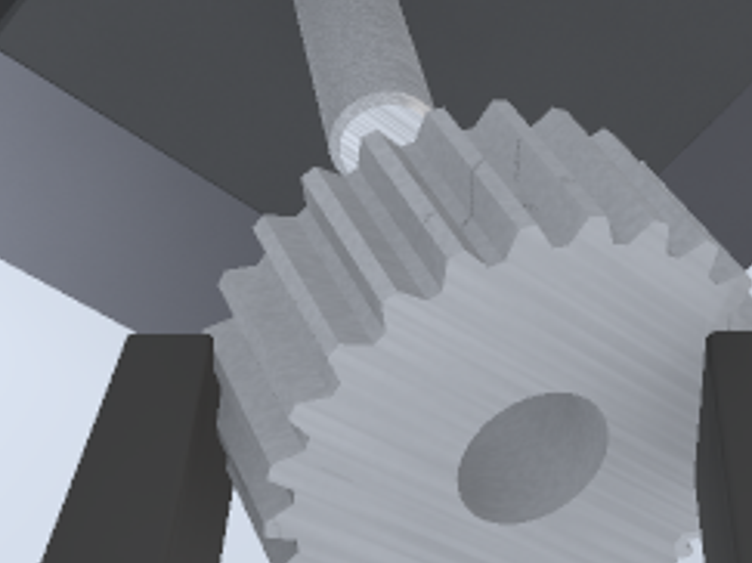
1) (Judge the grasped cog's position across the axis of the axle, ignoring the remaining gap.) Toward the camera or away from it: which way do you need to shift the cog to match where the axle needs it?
Away

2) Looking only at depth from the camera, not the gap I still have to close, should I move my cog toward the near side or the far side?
Toward the far side.

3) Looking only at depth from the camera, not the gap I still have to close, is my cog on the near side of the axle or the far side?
It's on the near side.

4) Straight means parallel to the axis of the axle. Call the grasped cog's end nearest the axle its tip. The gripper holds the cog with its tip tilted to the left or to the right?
The tip is tilted to the left.

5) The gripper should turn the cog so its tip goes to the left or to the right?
So the tip goes to the right.
